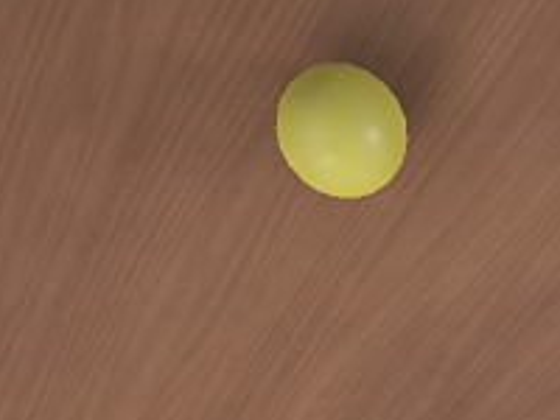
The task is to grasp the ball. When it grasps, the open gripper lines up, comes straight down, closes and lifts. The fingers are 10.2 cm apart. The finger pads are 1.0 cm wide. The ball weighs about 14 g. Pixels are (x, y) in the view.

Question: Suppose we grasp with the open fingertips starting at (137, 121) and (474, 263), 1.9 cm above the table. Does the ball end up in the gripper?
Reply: No
